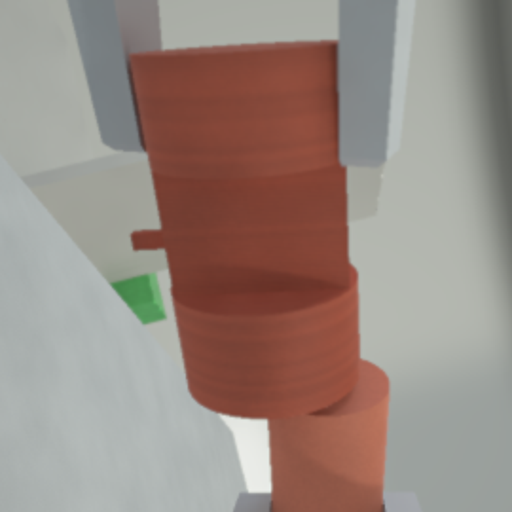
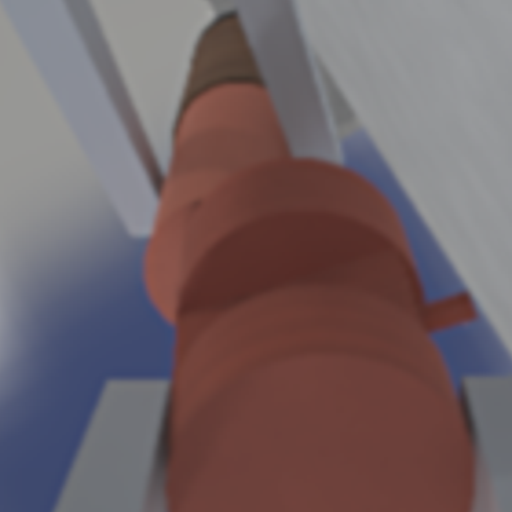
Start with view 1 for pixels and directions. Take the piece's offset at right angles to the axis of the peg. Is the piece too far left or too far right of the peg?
left

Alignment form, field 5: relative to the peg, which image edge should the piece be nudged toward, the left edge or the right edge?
Right edge

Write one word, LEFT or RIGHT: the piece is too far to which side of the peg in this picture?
LEFT

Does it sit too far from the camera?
Yes.

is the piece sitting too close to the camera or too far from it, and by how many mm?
too far from the camera, 1.8 mm

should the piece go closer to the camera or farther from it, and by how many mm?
closer to the camera, 1.8 mm

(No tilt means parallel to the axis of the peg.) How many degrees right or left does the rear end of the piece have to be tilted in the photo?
3° right.

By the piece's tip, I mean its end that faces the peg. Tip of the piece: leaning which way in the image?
Right
